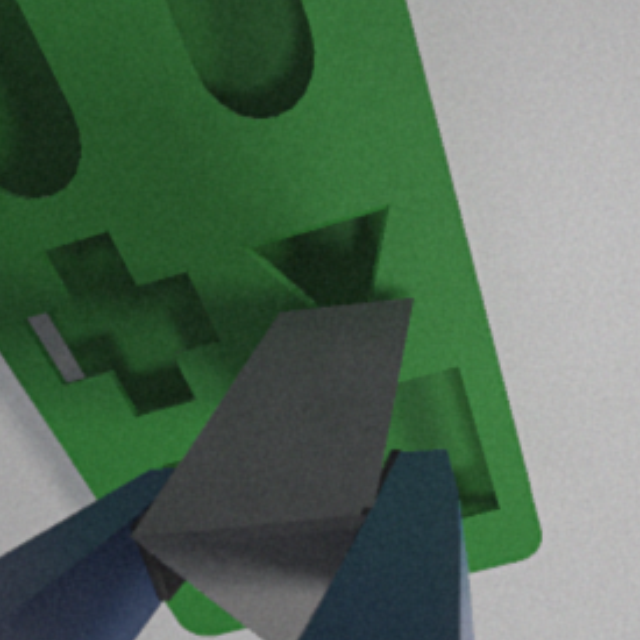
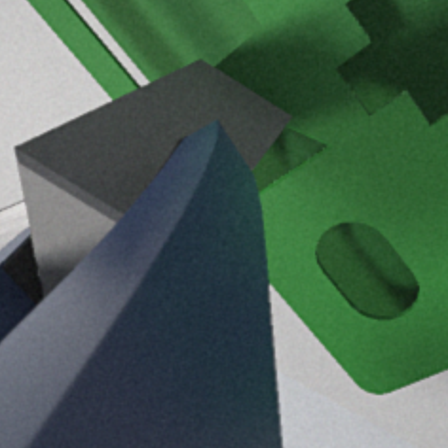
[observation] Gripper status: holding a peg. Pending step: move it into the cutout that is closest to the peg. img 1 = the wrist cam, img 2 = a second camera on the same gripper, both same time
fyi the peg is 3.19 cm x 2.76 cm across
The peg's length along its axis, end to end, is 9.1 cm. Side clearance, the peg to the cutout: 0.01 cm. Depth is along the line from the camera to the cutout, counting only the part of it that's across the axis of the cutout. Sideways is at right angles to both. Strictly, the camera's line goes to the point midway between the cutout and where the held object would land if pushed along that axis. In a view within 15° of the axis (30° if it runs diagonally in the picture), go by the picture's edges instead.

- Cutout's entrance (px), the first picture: [331, 270]
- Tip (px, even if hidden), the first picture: [355, 340]
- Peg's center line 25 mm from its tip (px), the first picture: [340, 383]
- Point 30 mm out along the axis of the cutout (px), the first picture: [312, 306]
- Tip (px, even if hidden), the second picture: [233, 112]
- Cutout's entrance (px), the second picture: [270, 151]
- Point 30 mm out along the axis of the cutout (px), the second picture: [243, 190]
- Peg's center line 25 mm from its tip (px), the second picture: [207, 135]
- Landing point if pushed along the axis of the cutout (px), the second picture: [236, 109]
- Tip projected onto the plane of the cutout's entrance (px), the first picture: [356, 337]
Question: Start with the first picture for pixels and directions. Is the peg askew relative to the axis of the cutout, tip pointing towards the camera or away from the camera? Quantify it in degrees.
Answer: Towards, 3.2°
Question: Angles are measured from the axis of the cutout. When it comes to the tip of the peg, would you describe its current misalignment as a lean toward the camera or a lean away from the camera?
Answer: Toward
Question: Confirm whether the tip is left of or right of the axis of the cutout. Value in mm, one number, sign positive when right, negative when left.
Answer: 10.9
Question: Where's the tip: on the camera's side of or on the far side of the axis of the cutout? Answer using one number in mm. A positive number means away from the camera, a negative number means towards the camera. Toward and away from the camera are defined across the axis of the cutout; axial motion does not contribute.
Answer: 12.4
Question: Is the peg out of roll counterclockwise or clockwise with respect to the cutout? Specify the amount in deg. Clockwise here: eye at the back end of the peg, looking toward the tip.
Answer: Clockwise, 8.5°
